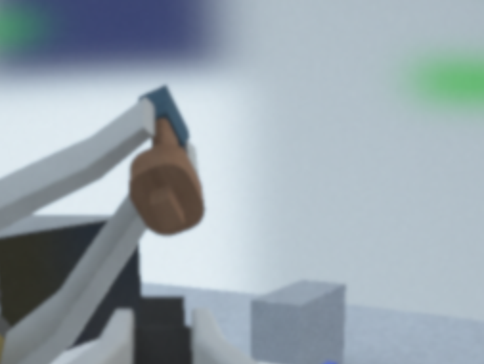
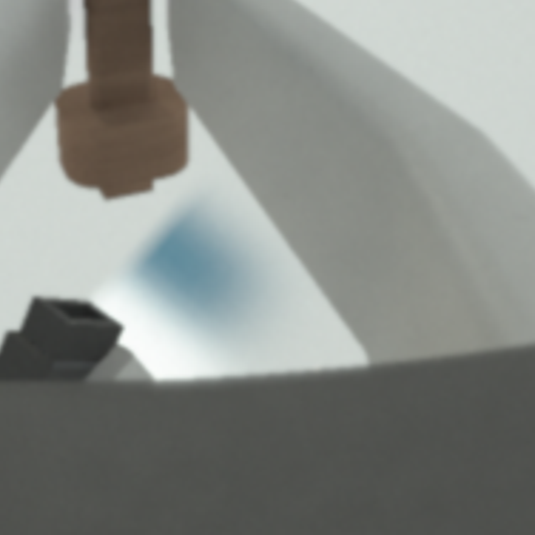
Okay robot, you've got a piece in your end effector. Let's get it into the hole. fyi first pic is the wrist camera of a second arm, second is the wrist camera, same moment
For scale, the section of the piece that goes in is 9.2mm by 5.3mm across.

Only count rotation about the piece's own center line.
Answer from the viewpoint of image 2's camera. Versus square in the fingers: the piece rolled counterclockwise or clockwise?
counterclockwise
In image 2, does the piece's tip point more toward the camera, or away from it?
away
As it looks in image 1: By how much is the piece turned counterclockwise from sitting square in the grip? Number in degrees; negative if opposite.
-17
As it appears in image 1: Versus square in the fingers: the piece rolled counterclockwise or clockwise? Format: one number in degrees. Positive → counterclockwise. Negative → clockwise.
-17
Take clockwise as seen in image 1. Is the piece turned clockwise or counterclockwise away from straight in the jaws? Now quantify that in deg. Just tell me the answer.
17° clockwise
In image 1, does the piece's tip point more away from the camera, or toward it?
toward
